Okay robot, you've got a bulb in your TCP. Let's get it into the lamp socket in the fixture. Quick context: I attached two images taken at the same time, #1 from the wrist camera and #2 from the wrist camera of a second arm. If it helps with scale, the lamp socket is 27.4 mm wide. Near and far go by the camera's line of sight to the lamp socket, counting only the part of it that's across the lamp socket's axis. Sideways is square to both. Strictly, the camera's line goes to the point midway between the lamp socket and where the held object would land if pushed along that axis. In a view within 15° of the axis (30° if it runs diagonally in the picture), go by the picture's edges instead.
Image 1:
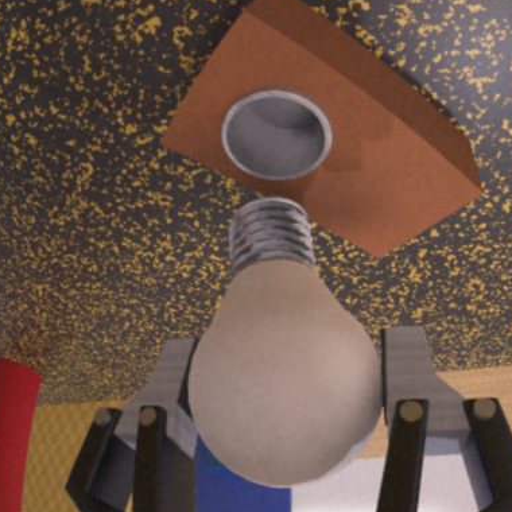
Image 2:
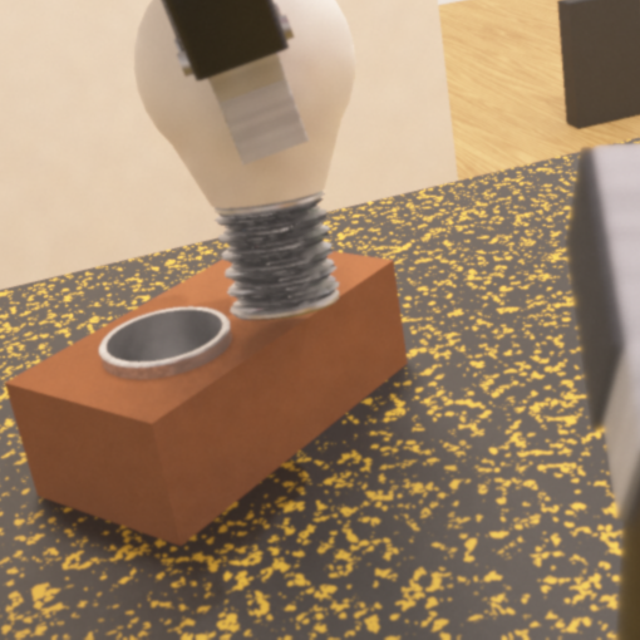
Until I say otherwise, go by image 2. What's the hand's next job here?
Tilt the bulb's tail end 11 deg closer to the camera, pivoting on its leading end. Shift the bulb 28.8 mm left and 8.1 mm farther from the camera. Then push it straight in.
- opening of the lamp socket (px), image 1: (275, 139)
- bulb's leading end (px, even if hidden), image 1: (269, 223)
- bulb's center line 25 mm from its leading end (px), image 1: (274, 286)
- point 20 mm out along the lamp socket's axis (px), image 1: (261, 186)
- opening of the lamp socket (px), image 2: (164, 334)
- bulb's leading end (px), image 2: (286, 306)
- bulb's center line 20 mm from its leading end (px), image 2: (272, 222)
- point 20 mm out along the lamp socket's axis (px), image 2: (146, 256)
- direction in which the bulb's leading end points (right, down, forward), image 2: [0.14, 0.97, 0.20]
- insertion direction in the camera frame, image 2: [0.12, 0.92, 0.38]
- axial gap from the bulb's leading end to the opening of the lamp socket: 4.3 mm
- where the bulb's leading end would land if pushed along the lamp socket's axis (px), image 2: (289, 323)
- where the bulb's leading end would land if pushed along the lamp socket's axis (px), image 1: (271, 214)
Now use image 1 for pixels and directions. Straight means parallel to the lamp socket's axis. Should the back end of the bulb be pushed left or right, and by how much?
Left, 11°
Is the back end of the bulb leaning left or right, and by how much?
Right, 11°
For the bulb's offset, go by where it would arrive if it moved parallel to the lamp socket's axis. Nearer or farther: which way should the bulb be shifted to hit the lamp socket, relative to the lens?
Nearer
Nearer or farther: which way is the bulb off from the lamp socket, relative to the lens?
Farther
